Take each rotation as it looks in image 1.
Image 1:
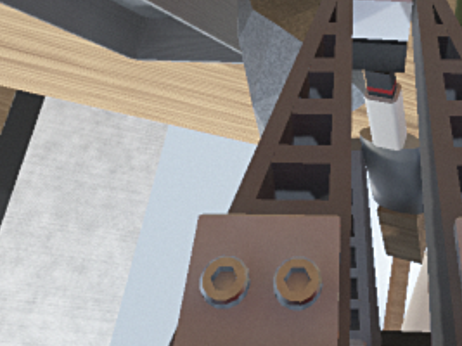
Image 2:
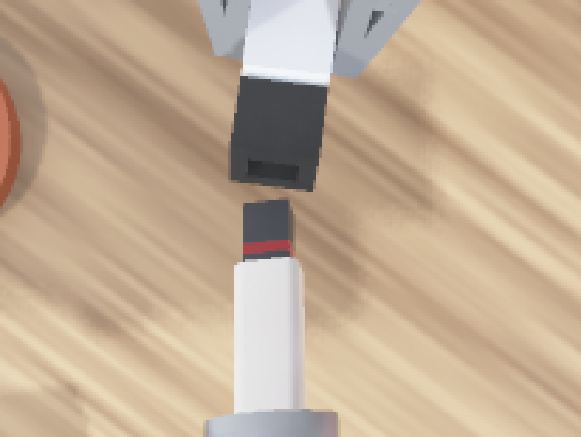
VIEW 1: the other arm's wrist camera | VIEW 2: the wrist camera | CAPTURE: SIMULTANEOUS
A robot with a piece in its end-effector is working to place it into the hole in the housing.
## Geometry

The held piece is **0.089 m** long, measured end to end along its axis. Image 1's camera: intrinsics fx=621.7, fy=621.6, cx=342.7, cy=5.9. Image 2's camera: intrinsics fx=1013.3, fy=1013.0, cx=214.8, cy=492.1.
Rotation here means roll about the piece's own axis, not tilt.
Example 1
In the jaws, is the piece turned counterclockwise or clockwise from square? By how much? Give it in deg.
14° clockwise
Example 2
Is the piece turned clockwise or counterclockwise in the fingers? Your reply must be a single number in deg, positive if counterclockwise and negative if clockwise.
-14
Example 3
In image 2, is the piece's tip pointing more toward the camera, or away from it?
away
